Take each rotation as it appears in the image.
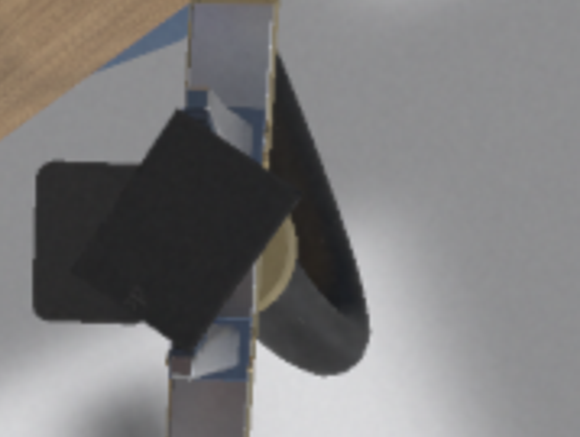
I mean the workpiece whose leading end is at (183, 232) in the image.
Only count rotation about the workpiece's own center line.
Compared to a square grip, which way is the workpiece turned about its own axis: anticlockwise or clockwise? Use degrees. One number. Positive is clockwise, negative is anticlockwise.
32
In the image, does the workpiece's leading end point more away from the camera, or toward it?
Toward
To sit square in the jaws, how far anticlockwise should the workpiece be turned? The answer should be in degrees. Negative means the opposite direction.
32
